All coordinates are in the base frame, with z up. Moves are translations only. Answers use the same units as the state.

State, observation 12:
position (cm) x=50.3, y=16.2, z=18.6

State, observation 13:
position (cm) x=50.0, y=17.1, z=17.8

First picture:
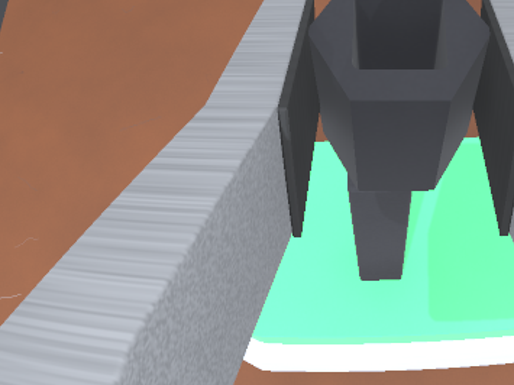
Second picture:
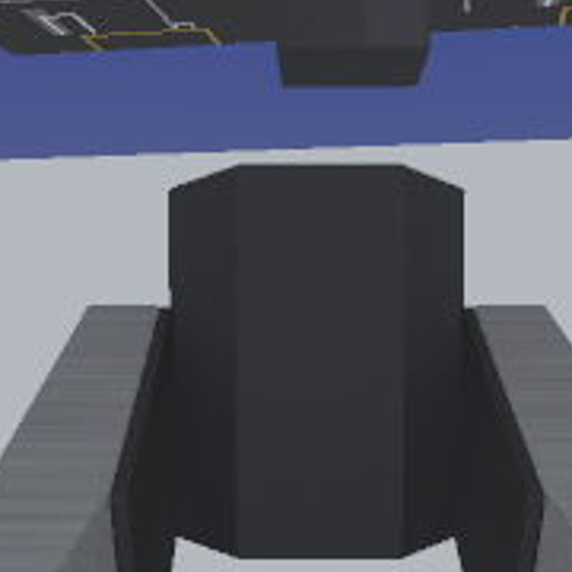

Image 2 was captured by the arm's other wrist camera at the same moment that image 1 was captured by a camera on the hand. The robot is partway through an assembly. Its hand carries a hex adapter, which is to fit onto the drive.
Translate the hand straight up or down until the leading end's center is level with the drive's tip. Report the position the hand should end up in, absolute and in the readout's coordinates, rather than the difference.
x=50.0, y=17.1, z=16.8

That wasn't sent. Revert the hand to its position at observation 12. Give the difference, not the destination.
x=0.3, y=-0.9, z=0.8

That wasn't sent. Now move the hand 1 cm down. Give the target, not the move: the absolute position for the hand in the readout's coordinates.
x=50.0, y=17.1, z=16.8
